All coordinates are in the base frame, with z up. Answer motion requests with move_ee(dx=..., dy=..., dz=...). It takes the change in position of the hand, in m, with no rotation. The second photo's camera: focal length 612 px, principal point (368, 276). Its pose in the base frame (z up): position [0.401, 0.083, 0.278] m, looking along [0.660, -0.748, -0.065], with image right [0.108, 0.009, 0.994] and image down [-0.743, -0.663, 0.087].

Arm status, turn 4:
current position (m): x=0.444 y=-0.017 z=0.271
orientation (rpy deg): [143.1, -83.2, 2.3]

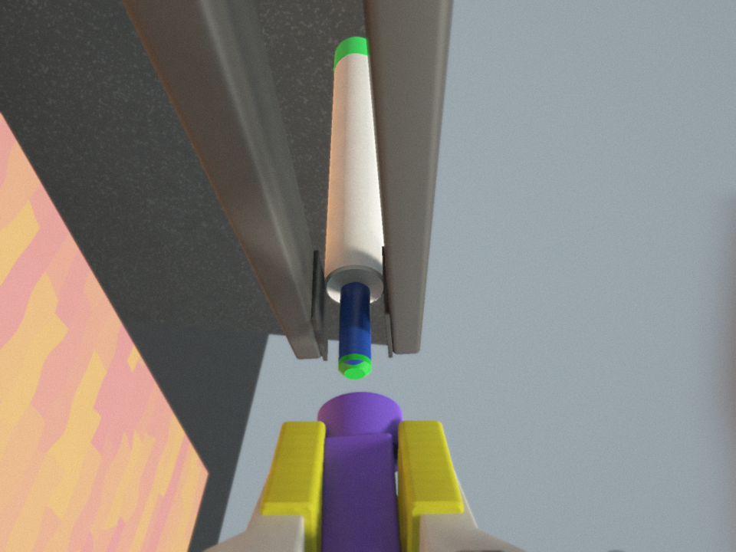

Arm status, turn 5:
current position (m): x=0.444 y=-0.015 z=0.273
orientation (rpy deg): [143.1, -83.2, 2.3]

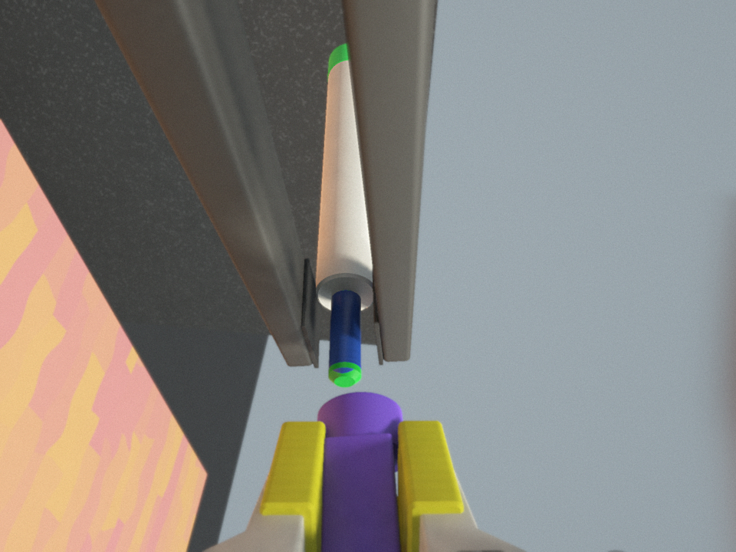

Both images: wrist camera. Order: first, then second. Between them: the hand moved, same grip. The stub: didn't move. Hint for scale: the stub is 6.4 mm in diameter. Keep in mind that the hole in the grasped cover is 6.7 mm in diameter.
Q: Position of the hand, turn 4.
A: x=0.444 y=-0.017 z=0.271
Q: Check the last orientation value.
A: [143.1, -83.2, 2.3]
